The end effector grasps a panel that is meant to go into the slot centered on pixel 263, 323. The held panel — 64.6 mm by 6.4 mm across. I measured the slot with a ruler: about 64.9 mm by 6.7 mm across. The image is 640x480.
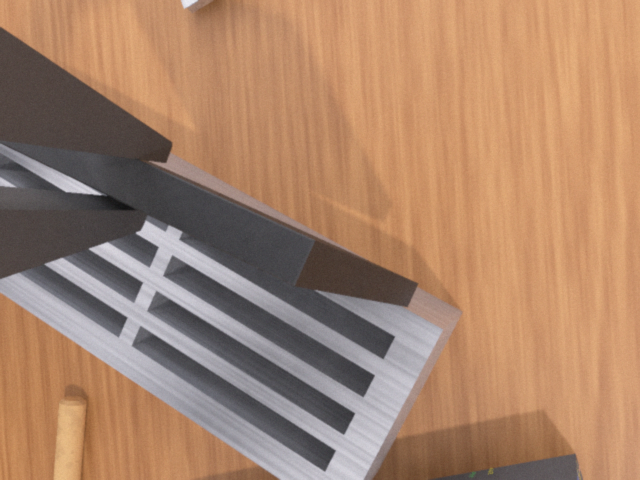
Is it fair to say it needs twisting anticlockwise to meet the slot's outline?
No

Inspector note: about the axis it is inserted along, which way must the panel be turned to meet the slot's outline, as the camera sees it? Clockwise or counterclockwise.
clockwise

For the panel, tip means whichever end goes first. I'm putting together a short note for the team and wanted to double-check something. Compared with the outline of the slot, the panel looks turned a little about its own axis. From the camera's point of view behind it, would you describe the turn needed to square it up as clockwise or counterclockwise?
Clockwise

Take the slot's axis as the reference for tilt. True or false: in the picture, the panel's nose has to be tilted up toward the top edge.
True

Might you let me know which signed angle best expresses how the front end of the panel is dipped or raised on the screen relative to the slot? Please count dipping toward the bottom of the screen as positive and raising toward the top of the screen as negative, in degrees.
+7°

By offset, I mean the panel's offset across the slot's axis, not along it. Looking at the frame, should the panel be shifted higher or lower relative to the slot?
Lower

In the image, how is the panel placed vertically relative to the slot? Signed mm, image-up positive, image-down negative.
+19 mm

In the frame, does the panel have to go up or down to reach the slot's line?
It has to go down in the frame.

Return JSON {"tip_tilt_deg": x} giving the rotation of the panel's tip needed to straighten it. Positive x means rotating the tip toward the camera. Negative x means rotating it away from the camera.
{"tip_tilt_deg": 4}

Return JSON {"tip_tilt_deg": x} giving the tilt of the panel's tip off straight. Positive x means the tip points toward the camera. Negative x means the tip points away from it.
{"tip_tilt_deg": -4}

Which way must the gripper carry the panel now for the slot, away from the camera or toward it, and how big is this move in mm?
Away from the camera, 15 mm.

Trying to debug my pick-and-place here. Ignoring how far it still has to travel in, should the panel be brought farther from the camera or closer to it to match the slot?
Farther
